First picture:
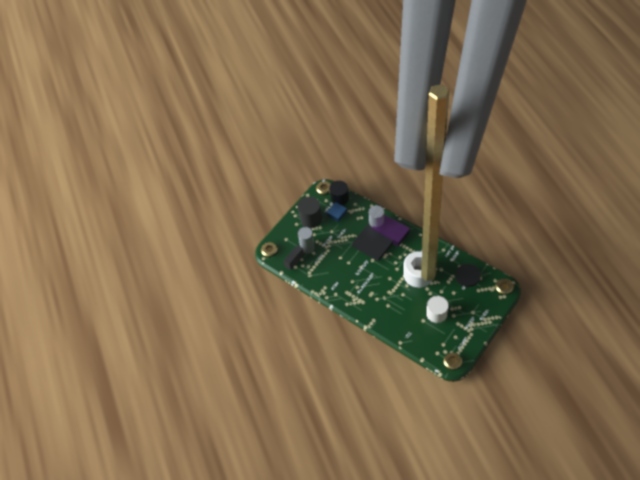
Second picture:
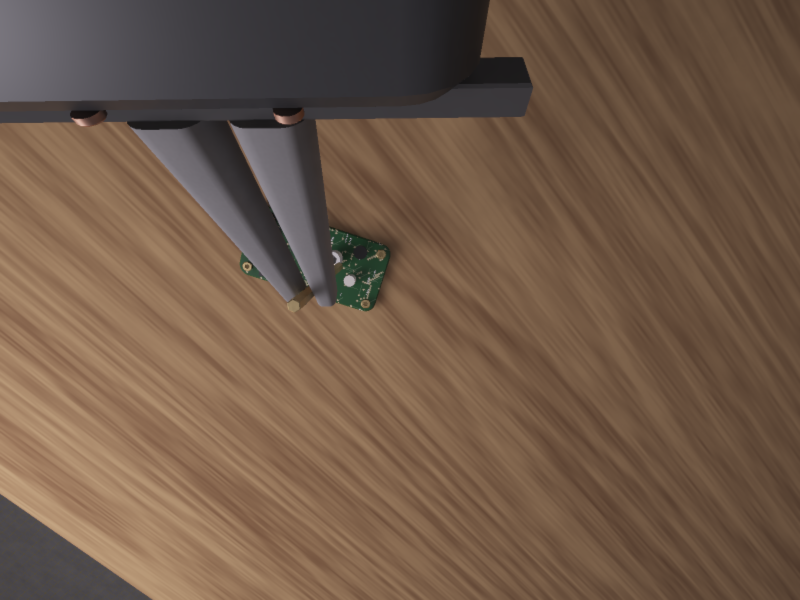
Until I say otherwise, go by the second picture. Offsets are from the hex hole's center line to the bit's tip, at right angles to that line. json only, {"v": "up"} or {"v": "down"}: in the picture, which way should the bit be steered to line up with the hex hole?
{"v": "up"}
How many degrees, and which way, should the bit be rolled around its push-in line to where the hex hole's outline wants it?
19° clockwise.
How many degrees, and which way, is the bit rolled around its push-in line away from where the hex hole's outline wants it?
19° counterclockwise.
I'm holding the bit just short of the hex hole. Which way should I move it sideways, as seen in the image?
Left.
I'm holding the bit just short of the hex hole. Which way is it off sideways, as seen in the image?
Right.
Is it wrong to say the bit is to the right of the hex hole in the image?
No
